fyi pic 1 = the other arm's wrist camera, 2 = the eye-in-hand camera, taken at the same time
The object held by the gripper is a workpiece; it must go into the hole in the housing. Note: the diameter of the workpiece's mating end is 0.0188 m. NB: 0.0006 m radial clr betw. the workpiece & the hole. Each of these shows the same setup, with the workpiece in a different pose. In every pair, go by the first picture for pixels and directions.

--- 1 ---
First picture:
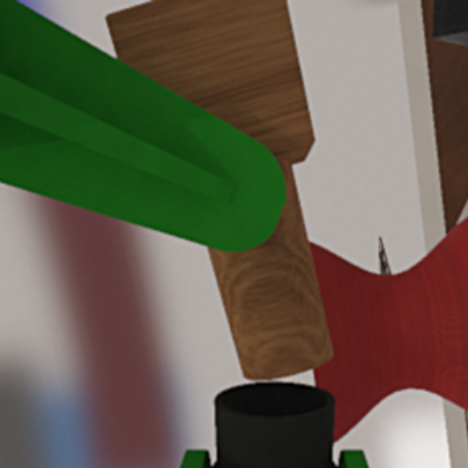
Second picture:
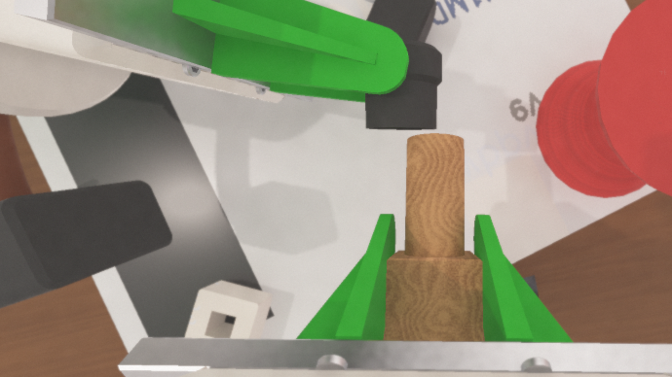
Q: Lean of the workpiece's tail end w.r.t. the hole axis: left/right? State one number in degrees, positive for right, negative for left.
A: -14

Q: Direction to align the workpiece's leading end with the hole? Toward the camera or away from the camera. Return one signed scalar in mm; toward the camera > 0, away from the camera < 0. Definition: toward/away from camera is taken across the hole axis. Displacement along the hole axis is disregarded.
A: 11
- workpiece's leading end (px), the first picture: (287, 363)

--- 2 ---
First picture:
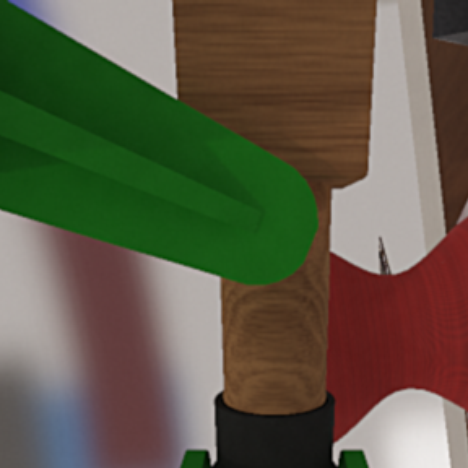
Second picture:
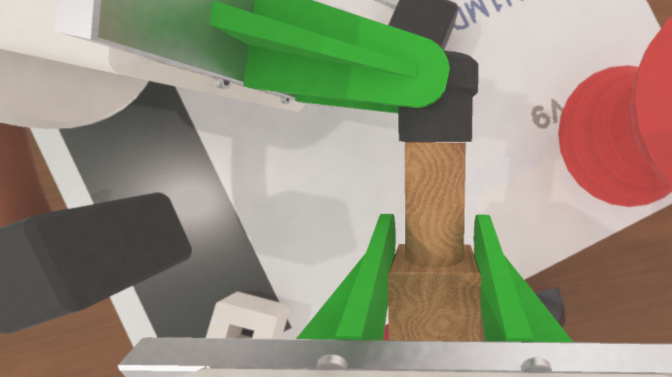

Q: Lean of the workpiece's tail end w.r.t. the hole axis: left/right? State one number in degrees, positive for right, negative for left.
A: 0

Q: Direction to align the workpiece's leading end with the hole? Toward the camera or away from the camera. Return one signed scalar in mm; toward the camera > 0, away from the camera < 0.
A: 0
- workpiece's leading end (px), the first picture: (274, 397)

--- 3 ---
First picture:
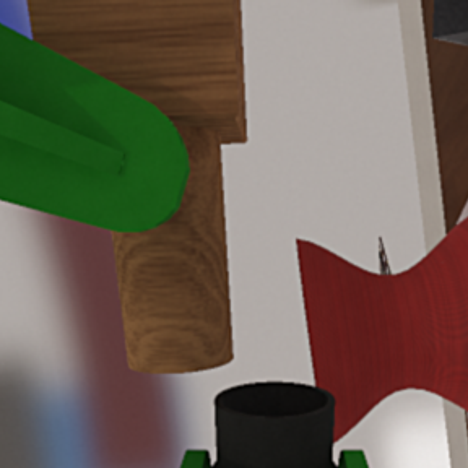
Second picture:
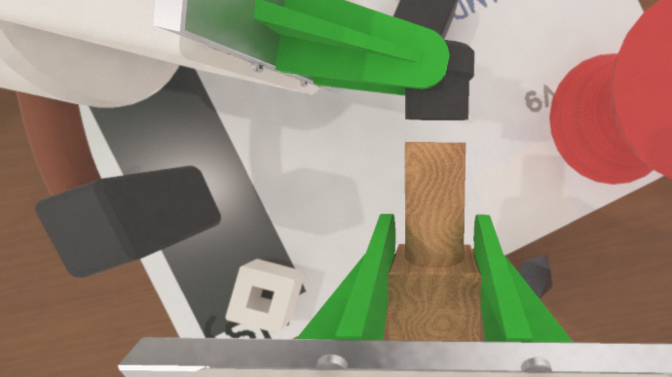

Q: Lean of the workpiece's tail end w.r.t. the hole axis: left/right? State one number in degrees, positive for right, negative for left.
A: -2
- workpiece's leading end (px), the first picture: (181, 360)

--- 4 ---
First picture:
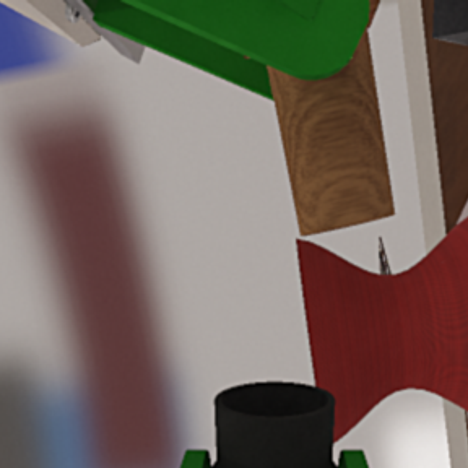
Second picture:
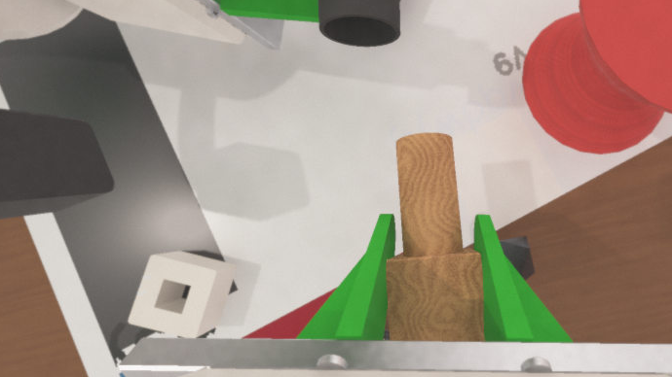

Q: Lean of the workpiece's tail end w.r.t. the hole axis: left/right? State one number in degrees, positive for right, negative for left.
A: -12

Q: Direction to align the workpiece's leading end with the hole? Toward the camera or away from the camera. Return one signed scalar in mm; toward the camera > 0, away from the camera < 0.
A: 18
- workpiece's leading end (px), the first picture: (347, 225)

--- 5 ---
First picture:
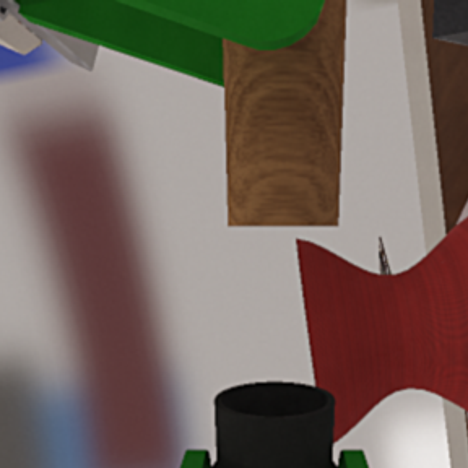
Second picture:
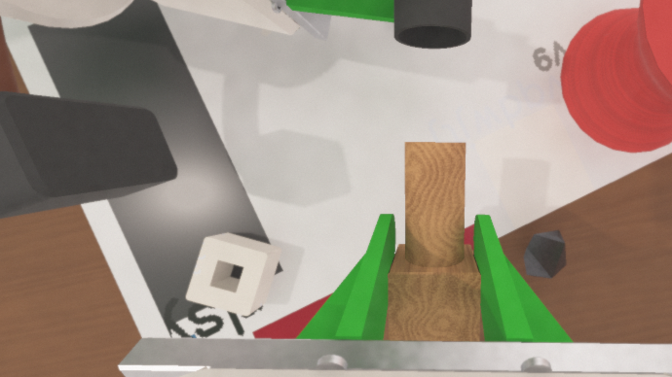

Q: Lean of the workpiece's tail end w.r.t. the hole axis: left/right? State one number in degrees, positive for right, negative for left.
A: 0

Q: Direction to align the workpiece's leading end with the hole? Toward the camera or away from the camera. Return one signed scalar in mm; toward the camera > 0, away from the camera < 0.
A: 1
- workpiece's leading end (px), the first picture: (283, 226)

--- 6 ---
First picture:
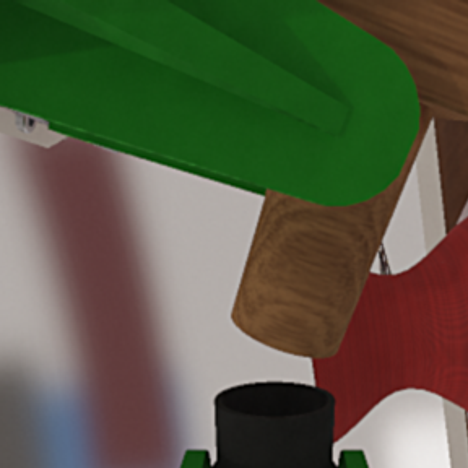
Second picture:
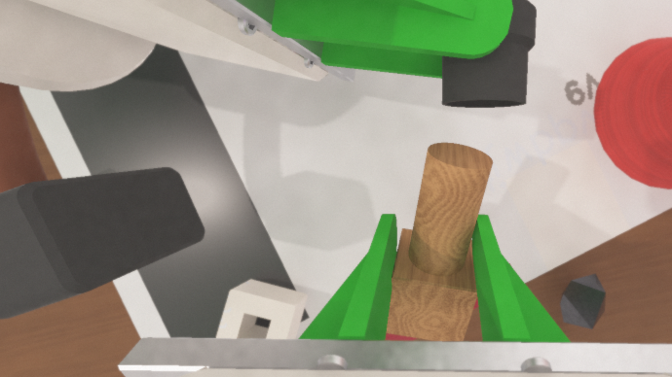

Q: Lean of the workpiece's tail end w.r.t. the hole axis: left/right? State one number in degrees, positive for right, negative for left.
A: 18

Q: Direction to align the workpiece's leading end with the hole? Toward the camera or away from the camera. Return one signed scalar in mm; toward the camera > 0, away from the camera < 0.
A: -6
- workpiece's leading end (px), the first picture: (285, 330)
